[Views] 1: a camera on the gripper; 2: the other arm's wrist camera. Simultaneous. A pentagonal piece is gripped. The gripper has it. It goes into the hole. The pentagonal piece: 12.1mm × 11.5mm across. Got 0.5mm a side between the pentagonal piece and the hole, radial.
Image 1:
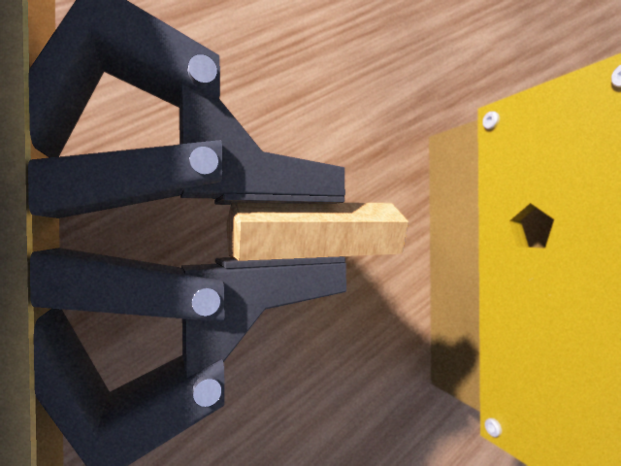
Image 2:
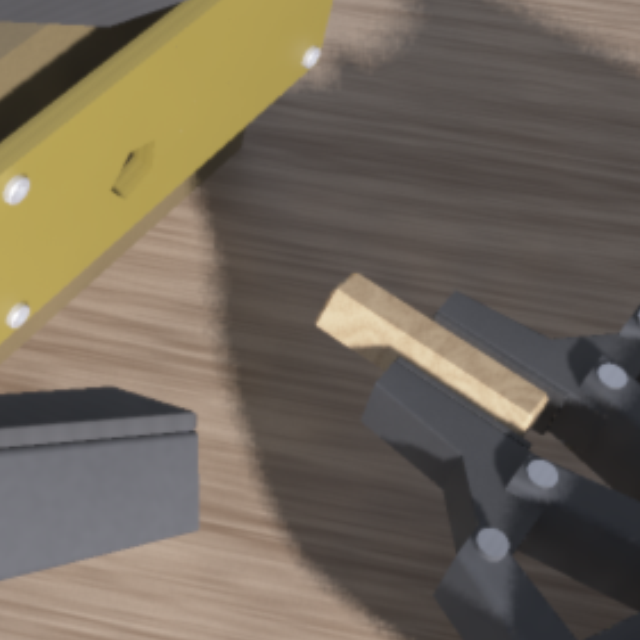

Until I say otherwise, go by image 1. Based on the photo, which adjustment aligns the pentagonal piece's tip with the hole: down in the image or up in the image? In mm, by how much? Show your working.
Tip at [394, 230], hole at [530, 228]
Gap along the axis ≈ 44.9 mm
Pushed straight in, it lands at [529, 228]
Its miss has a component of 0.9 px down in the image
Scale that way ≈ 3.6 px/mm
Offset = 0.9 / 3.6 = 0.2 mm
Answer: up, 0.2 mm
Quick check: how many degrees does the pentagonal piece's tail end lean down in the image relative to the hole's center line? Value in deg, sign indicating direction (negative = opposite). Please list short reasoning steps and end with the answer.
Tip at [394, 230]
30 mm back along its center line: [269, 232]
If it were straight, that would be at [269, 232]
The difference has a component of 0.0 px up in the image
At about 4.98 px/mm, that's 0.0 / 4.98 = 0.0 mm
Its tail end leans asin(0.0 / 30) = 0° that way
Answer: 0
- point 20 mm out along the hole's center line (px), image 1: [476, 228]
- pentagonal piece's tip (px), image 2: [333, 301]
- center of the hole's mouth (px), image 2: [134, 170]
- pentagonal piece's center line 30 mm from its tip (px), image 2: [486, 401]
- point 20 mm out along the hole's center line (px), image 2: [219, 225]
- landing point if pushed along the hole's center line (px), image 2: [135, 171]
